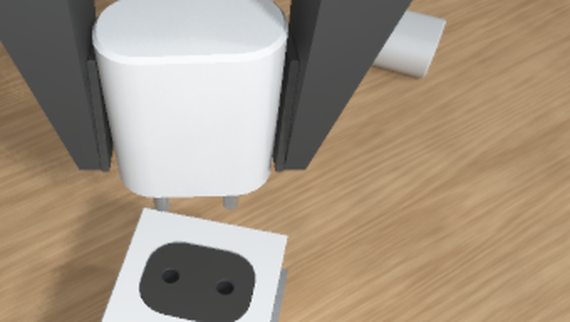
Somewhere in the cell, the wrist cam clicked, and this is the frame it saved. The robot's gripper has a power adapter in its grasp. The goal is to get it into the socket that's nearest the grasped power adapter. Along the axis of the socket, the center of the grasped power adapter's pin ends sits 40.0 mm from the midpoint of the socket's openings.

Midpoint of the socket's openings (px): (197,281)
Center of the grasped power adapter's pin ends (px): (196,205)
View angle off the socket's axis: 33°
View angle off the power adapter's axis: 40°
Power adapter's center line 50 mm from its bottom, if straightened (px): (199,41)
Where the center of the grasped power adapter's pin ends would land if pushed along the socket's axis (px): (194,284)
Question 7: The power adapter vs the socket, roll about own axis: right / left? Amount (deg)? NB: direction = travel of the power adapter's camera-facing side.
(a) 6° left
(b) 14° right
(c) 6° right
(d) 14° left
b
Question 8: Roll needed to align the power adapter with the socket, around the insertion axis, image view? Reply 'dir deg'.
cw 14
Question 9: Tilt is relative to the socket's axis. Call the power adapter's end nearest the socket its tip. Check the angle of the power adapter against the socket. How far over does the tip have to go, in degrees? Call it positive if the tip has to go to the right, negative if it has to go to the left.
-2°
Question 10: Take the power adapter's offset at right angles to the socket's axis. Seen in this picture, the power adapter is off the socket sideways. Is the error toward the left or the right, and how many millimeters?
Toward the left, 1 mm
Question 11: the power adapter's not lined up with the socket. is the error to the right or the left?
to the left
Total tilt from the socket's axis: 2°
